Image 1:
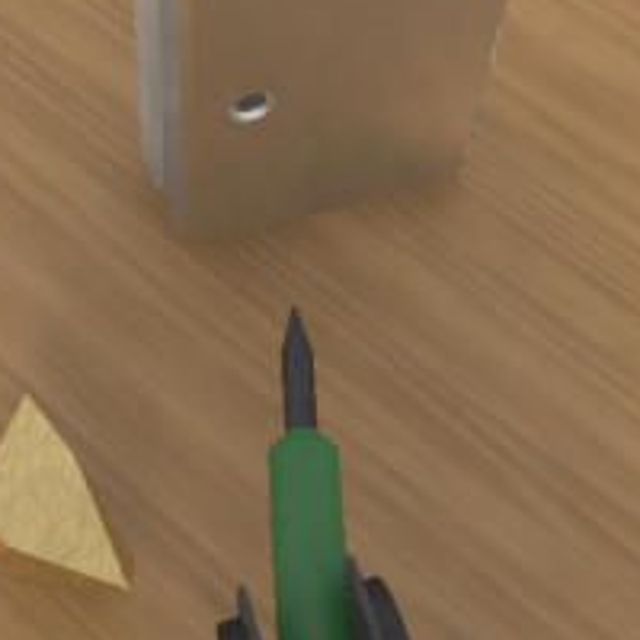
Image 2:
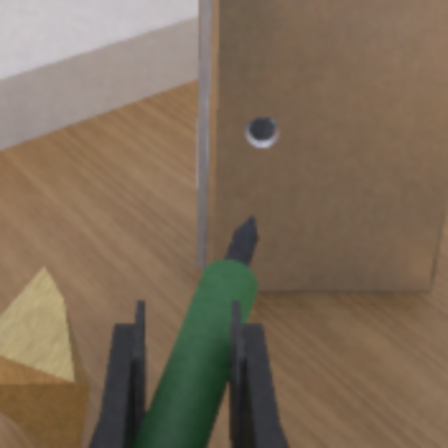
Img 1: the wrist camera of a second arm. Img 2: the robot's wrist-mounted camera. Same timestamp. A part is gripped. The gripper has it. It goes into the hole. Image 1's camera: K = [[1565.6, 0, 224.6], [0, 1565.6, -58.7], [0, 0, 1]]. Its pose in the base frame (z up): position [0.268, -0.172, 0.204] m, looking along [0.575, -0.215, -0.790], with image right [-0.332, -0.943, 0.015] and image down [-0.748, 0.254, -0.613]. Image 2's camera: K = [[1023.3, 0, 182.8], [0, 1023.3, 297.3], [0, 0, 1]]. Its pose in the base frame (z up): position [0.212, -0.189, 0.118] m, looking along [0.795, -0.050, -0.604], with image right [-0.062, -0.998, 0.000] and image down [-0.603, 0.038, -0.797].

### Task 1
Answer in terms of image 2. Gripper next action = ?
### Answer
Tilt the part's rear end 14° to the right, pivoting on its leading end. Shift the part 0.0030 m to the right and 0.0012 m further from the camera. Then push it straight in.
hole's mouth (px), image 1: (252, 107)
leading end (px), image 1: (293, 307)
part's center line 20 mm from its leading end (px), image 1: (304, 482)
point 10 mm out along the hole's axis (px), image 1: (275, 174)
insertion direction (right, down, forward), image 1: [-0.27, -0.76, 0.59]
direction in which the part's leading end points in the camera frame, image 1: [-0.03, -0.79, 0.61]
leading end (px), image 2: (253, 216)
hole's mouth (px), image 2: (262, 132)
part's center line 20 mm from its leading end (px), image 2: (224, 297)
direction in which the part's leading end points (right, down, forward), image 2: [0.24, -0.59, 0.77]
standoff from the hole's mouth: 0.0275 m
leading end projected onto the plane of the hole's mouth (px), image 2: (244, 127)
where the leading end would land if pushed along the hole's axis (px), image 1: (228, 109)
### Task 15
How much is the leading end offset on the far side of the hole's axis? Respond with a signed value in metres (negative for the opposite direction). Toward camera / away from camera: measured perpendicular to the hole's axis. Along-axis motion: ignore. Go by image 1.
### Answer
-0.0014
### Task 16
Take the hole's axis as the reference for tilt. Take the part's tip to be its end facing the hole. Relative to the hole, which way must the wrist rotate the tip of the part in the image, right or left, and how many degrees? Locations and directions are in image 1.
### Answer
Left, 14 degrees
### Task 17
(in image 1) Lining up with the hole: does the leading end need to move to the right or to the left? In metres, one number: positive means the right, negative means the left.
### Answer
0.0029
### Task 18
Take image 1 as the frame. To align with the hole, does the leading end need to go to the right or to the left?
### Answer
right
